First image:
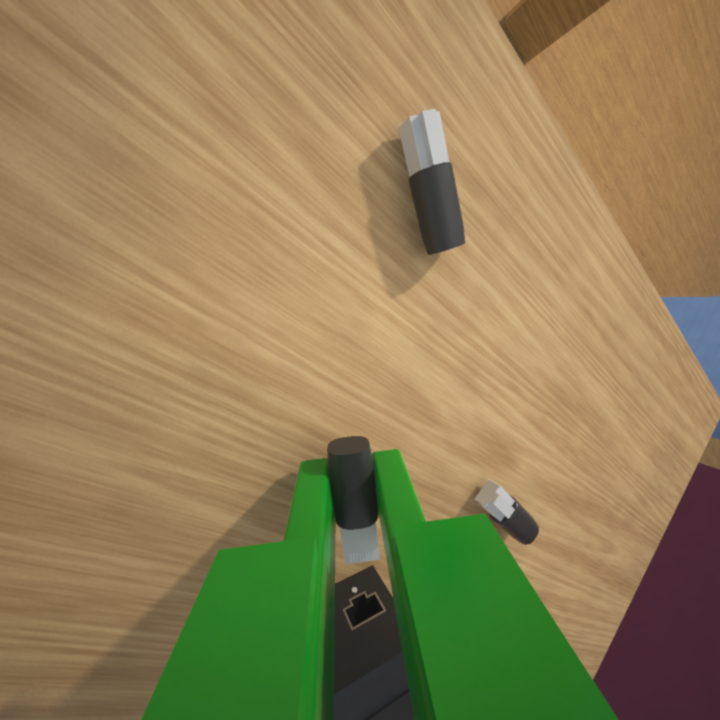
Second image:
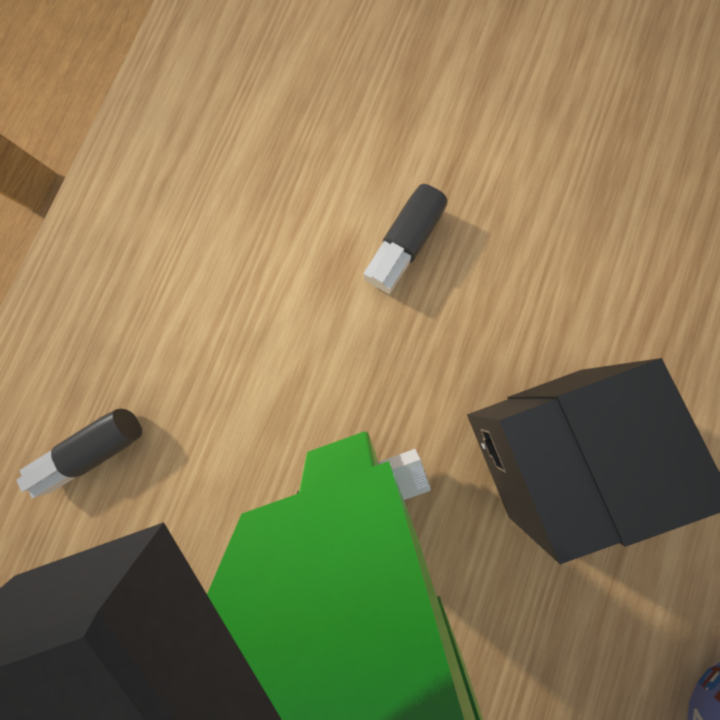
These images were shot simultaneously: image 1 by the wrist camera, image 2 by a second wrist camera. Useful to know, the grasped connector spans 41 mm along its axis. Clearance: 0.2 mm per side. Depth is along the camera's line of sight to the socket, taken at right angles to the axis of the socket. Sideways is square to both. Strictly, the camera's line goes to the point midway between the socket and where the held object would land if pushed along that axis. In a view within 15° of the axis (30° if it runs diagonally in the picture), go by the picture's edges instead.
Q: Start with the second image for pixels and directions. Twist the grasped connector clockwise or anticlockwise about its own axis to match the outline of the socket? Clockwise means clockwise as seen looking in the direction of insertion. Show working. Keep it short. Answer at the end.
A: Across its tip, its midline runs from (418, 453) to (428, 484)
Matched to the socket, that would run from (416, 451) to (429, 486)
So it's rolled about 21° clockwise
So: anticlockwise
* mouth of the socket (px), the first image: (364, 610)
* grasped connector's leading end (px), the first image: (361, 554)
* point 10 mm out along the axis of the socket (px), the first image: (361, 587)
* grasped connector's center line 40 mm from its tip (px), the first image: (348, 447)
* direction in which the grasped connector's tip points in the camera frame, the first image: [0.10, 0.97, 0.23]
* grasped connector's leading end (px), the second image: (423, 469)
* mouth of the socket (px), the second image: (492, 449)
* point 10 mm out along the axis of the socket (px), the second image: (463, 460)
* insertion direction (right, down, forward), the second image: [0.94, -0.35, -0.01]
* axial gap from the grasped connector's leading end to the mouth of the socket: 22.9 mm
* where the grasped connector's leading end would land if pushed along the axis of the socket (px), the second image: (490, 444)
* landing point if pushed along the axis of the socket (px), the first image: (368, 607)
